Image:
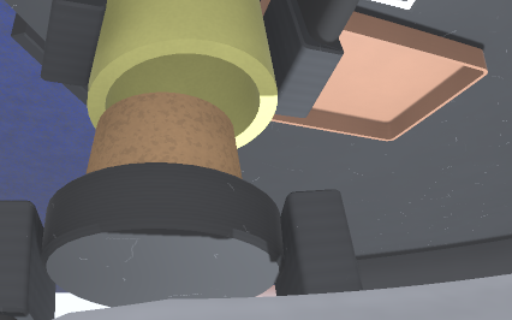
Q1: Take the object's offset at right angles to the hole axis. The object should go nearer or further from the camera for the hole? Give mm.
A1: Nearer, 4.3 mm.
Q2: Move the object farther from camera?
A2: No
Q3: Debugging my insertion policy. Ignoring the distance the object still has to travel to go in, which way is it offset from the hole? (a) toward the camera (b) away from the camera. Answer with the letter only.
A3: b
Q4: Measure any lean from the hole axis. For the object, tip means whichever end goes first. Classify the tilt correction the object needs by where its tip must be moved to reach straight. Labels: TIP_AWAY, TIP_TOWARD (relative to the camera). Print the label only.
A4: TIP_AWAY
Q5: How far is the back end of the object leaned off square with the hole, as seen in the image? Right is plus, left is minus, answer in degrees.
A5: -3°
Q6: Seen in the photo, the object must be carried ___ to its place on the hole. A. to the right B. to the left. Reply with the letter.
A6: A
